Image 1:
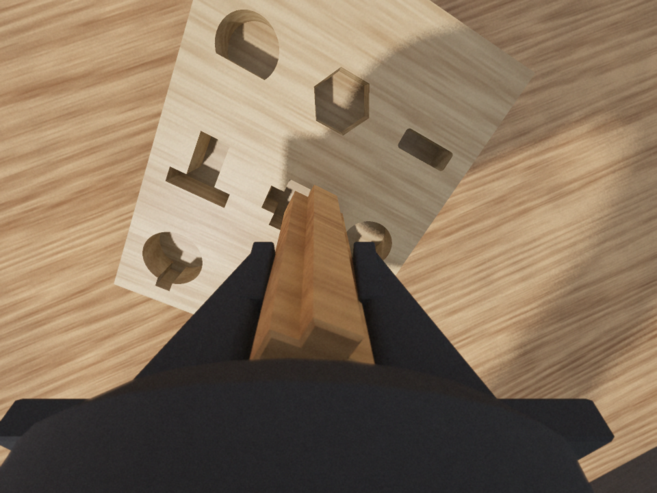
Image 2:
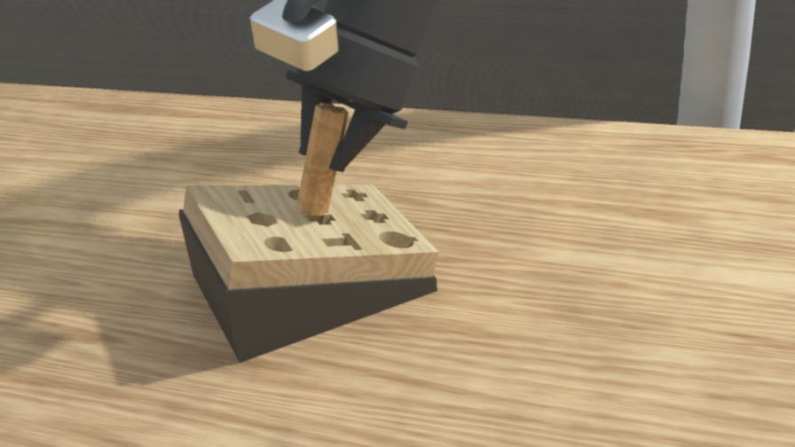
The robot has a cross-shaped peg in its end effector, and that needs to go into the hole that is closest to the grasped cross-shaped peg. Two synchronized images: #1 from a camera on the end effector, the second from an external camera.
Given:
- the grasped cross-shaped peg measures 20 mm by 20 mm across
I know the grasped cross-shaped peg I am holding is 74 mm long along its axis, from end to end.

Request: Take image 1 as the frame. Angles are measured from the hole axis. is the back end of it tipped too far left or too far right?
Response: right
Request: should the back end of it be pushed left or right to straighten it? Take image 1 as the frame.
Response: left
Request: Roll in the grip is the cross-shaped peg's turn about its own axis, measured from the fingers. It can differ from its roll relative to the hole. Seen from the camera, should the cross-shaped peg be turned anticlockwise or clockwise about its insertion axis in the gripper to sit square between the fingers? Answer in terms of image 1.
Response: Anticlockwise
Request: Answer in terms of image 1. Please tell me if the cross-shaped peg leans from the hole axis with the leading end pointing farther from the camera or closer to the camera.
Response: Closer
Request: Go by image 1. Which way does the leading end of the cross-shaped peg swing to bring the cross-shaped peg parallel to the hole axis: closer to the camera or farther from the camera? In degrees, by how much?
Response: 3° farther
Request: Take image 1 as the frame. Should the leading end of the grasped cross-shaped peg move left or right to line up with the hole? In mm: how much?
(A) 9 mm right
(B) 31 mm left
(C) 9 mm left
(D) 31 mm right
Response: C
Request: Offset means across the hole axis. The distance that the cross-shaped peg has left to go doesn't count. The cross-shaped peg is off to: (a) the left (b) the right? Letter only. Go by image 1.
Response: b
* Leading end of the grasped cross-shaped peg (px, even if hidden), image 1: [313, 212]
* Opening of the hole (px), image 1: [290, 208]
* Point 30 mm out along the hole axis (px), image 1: [280, 239]
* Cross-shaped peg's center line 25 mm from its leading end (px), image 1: [313, 241]
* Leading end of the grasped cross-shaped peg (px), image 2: [311, 210]
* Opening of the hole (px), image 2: [320, 217]
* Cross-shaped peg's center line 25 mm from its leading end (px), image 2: [318, 176]
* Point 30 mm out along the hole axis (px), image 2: [328, 178]
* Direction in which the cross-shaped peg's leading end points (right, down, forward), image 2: [-0.22, 0.91, 0.36]
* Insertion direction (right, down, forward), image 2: [-0.21, 0.89, 0.41]
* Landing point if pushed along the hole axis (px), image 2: [311, 212]
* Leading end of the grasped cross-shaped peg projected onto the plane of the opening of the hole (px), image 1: [313, 210]
